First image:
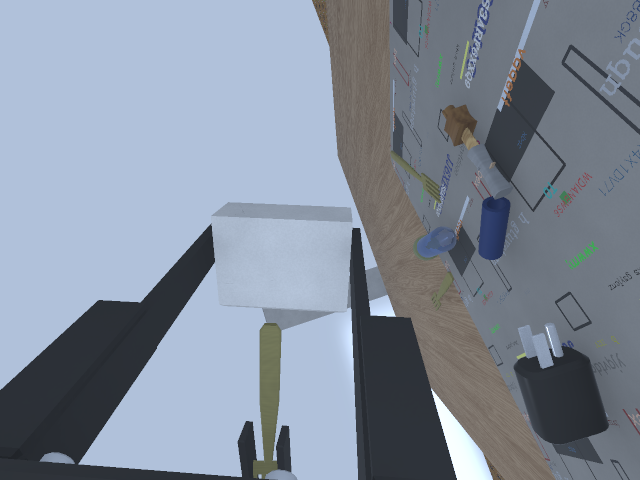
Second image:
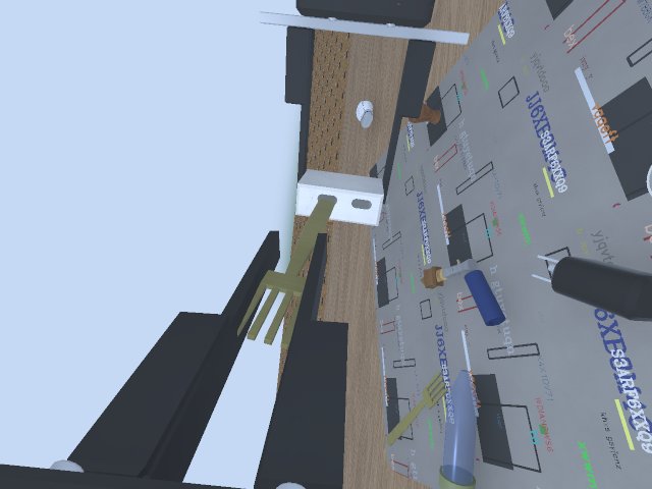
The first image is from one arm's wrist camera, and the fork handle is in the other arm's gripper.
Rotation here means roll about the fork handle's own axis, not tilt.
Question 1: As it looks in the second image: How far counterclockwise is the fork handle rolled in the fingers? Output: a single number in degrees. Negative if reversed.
-10

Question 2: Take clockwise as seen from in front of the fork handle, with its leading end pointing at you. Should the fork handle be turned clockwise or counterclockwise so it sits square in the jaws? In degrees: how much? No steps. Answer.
clockwise, 10 deg

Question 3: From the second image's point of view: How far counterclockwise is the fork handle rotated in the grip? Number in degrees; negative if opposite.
-10
